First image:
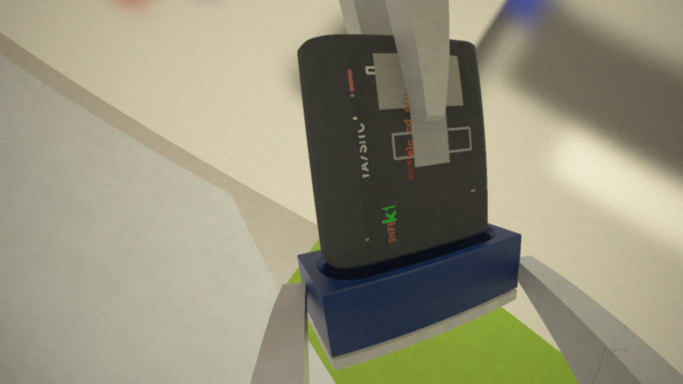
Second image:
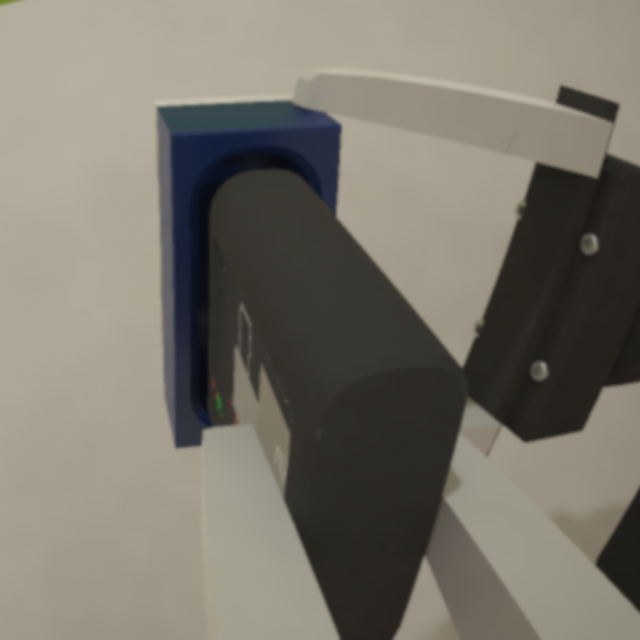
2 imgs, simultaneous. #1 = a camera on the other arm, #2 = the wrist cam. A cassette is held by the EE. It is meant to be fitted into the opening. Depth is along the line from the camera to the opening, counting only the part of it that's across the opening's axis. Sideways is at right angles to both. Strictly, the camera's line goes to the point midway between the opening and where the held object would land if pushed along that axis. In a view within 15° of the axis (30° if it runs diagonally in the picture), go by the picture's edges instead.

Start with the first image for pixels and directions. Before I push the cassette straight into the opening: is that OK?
Yes. It's lined up and straight, so slide it straight in.
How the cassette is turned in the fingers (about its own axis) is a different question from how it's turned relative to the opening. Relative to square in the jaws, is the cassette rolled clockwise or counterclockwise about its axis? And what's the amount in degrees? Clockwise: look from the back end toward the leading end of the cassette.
0°
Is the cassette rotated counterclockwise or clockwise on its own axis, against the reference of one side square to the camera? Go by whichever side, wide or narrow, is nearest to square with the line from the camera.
Counterclockwise
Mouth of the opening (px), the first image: (412, 246)
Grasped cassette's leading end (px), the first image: (411, 242)
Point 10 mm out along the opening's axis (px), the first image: (410, 213)
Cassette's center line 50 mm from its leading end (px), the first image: (395, 63)
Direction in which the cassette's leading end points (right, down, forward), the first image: [0.11, 0.98, 0.18]
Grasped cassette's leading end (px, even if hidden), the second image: (258, 311)
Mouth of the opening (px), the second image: (254, 304)
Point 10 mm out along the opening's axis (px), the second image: (268, 333)
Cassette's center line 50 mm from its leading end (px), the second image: (350, 516)
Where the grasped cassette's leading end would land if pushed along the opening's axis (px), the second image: (256, 307)
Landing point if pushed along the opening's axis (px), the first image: (411, 247)
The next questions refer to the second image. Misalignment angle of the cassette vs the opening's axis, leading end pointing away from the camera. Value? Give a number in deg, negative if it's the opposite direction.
1
